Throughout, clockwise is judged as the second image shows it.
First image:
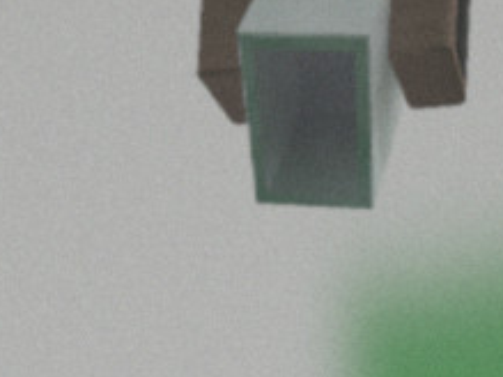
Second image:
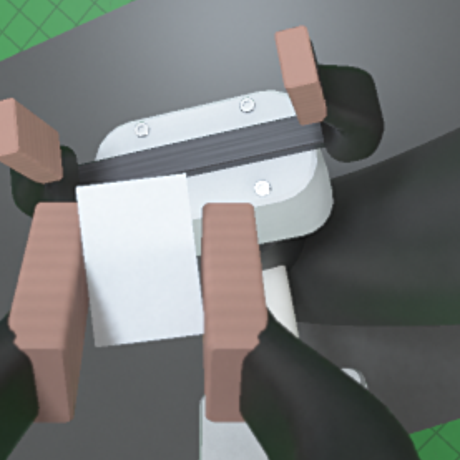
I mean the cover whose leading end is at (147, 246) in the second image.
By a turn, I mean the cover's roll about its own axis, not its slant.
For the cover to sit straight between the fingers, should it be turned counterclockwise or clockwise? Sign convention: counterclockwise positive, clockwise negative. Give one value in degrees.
-7.2
